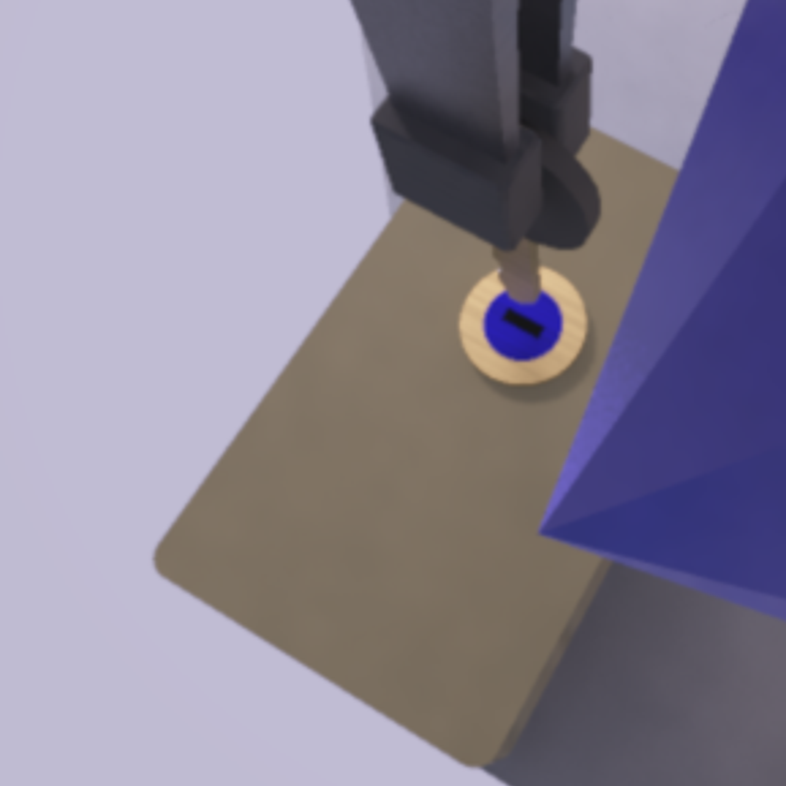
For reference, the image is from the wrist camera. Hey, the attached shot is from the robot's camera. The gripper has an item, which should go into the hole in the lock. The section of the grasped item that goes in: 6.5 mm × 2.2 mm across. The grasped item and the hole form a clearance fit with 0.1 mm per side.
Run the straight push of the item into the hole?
Yes. It's lined up and straight, so slide it straight in.
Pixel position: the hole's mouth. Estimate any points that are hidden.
(523, 323)
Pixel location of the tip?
(519, 294)
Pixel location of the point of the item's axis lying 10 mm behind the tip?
(515, 268)
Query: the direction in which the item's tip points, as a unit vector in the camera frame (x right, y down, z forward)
[-0.04, 0.42, 0.91]
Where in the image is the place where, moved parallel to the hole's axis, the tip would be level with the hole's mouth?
(522, 322)
